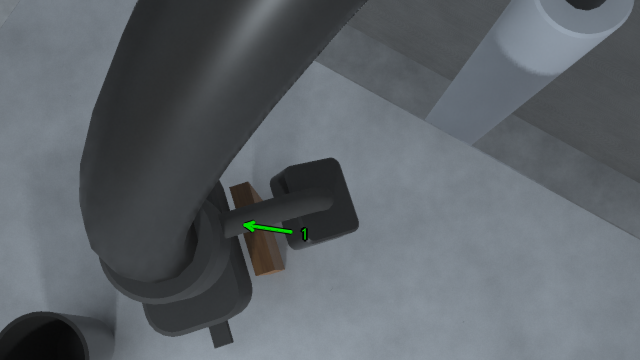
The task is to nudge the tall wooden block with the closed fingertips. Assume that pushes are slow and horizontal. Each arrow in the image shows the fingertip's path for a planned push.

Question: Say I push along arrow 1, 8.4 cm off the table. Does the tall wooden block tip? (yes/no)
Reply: yes
